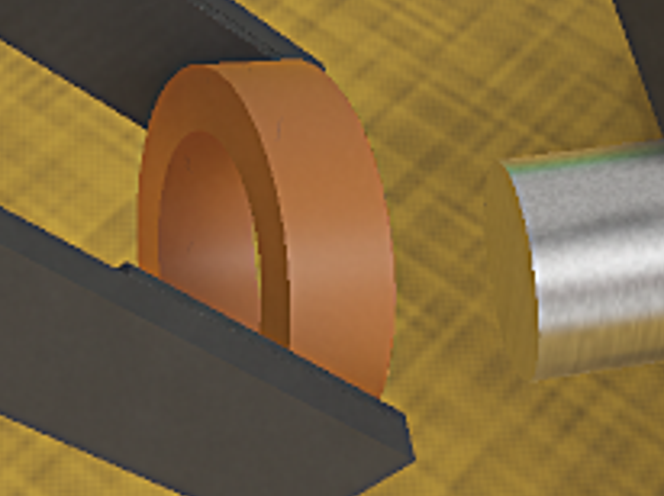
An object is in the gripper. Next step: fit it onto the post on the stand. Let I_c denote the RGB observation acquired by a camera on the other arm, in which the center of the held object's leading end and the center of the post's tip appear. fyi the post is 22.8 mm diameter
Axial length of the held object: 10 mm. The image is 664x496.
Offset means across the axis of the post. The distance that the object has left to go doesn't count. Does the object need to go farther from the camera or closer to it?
Farther from the camera, by 6.0 mm.

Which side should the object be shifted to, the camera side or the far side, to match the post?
The far side, 6.0 mm.

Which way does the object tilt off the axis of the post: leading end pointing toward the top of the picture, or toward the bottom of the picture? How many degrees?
Down, 1 degree

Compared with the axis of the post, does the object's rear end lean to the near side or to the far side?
Near side

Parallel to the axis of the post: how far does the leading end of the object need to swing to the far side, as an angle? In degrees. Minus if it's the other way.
-18
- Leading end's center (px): (306, 256)
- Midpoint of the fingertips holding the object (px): (306, 286)
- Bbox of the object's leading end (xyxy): [230, 61, 397, 456]
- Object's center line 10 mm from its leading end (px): (210, 266)
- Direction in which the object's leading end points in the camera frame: [0.88, -0.04, 0.48]
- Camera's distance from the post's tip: 20.1 cm
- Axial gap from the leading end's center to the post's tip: 21.2 mm
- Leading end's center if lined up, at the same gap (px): (305, 299)
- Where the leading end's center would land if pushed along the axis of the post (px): (516, 227)
